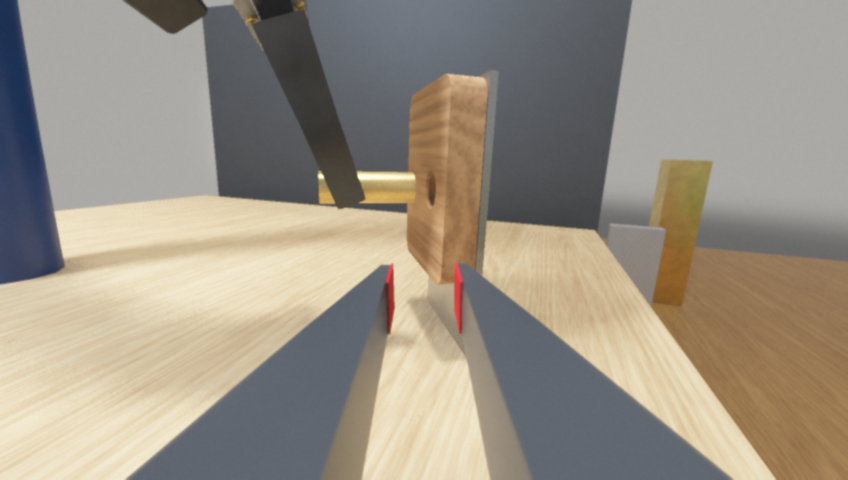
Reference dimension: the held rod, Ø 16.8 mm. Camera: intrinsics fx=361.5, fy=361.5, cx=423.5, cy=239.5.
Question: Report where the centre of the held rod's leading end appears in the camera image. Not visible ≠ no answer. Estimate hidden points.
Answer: (412, 187)
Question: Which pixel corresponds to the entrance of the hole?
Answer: (430, 189)
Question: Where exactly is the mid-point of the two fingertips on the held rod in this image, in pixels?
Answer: (351, 202)
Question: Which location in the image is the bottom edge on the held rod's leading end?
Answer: (412, 202)
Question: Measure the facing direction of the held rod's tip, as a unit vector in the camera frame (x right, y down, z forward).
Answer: [0.97, -0.03, 0.25]
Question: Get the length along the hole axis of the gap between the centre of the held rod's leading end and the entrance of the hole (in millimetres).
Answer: 10.6
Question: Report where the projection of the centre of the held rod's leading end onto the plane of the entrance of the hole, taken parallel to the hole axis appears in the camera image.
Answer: (430, 187)
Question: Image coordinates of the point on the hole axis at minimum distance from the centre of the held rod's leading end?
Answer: (412, 189)
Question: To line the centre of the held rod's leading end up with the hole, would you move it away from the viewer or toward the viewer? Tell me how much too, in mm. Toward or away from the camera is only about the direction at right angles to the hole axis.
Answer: 0.1 mm away
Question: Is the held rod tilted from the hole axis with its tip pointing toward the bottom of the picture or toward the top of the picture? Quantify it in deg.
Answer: 1 deg up
